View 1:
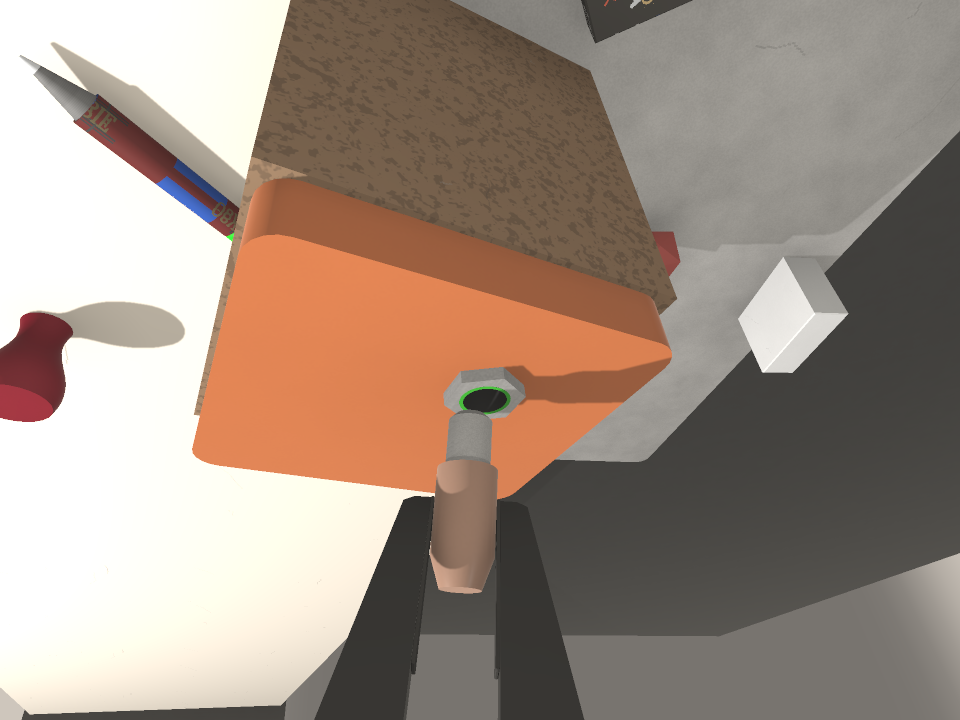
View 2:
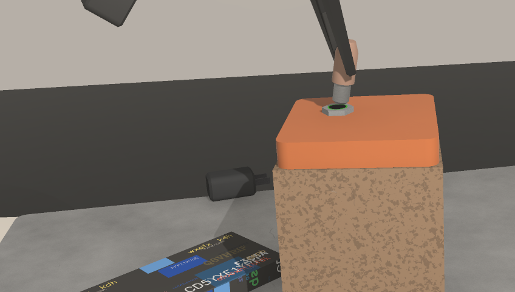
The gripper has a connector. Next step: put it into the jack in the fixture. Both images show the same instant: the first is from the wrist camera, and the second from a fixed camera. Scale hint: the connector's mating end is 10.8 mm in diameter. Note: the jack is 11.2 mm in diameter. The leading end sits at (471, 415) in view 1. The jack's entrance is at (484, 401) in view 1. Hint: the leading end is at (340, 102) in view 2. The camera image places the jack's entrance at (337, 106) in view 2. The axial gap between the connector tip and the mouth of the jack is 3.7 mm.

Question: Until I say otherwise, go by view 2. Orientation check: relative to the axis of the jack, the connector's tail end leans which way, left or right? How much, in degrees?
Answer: 10° right
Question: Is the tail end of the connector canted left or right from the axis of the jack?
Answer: Right
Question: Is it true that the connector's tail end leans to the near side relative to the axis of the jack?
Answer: Yes
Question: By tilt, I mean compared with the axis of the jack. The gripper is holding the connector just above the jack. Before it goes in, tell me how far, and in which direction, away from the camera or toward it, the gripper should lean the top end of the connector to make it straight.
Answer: 4 degrees, away from the camera
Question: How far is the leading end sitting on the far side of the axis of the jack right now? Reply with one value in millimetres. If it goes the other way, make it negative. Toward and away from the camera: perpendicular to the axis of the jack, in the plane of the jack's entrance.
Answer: -3.3
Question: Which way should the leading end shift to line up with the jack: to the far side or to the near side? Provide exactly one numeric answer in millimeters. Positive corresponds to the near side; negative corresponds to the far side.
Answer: -3.3
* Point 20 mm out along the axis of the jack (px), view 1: (492, 473)
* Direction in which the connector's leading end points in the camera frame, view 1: [0.05, -0.87, 0.48]
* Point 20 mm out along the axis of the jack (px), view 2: (335, 76)
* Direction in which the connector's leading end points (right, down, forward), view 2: [-0.08, 0.92, 0.38]
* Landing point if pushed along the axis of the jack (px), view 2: (340, 108)
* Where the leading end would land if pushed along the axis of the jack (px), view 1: (469, 403)
